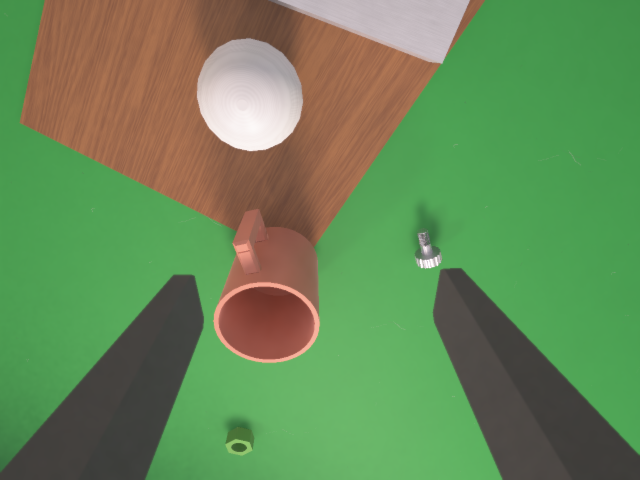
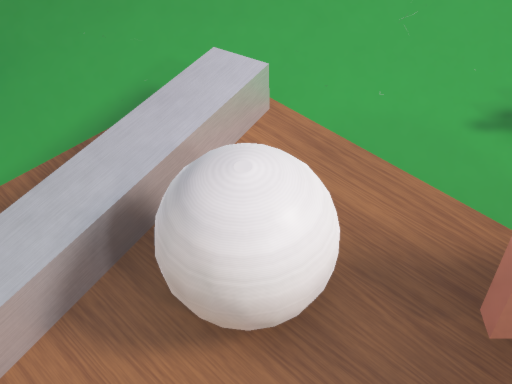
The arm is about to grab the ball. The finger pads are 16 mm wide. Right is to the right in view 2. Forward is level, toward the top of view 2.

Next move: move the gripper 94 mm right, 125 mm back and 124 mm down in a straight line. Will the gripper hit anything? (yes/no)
no
